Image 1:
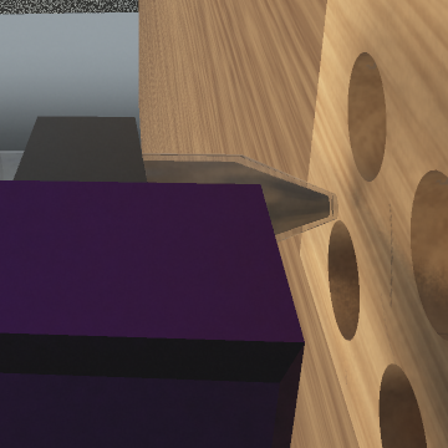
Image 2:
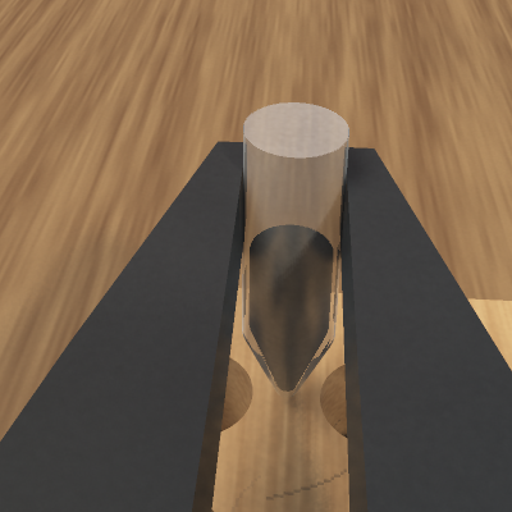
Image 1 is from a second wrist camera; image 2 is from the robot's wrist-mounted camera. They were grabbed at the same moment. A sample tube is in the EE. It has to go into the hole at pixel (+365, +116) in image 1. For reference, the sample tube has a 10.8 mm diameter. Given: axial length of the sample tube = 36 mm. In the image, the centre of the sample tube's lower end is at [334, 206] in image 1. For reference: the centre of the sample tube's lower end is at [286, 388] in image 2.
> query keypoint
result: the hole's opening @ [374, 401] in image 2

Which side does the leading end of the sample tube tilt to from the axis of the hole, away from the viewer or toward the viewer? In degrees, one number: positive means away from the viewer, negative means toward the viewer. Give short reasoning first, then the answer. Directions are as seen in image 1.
If it were straight, the sample tube would be seen about 76° from end-on
It's seen about 75° from end-on
Its rear end leans 76 - 75 = 1° toward the viewer, so its leading end points away from the viewer
Answer: +1
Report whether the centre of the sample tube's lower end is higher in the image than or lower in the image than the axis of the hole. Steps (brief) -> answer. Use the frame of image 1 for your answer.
Leading end at [334, 206], hole at [365, 116]
Gap along the axis ≈ 2.1 mm
Pushed straight in, it lands at [355, 206]
Its miss has a component of 90.0 px toward the bottom of the picture
Scale that way ≈ 9.67 px/mm
Offset = 90.0 / 9.67 = 9.3 mm
Answer: Lower
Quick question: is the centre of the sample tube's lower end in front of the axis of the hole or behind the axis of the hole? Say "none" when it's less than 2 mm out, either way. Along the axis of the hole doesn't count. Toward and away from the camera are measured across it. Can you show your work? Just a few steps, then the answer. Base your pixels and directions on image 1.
Image 1: leading end at [334, 206], hole at [365, 116]
Image 2: leading end at [286, 388], hole at [374, 401]
Let g be the gap along the axis, d the offset away from image 1's camera, and s the offset downward in image 1
s ≈ 9.3 mm
In image 1 it looks 3.4 mm out along the axis: 0.96 g + 0.28 d - 0.01 s = 3.4
In image 2 it looks -10.5 mm across the axis (right is positive): -0.65 d - 0.76 s = -10.5
Solving: g = 2.1 mm, d = 5.3 mm
Answer: Behind
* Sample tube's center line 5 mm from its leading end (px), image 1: [287, 205]
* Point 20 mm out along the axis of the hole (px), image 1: [167, 117]
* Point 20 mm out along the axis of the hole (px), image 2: [384, 271]
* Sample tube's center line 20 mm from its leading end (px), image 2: [291, 256]
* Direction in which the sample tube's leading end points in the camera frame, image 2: [-0.01, 0.90, 0.44]
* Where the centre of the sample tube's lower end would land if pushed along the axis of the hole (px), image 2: [286, 401]
